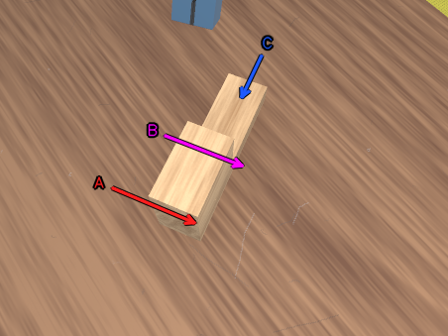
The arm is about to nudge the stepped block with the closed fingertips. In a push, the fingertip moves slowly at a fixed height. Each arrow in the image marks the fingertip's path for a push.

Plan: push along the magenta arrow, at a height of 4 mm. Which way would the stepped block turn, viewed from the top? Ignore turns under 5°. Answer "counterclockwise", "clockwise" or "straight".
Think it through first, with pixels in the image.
The push goes from [165, 135] to [241, 165].
In the image, it goes mostly right.
The center of mass is at [205, 164]. Projected to the push's height, it's at [206, 174].
The push's line passes above the center of mass.
Pushing right, above the center of mass, turns it clockwise.
Answer: clockwise
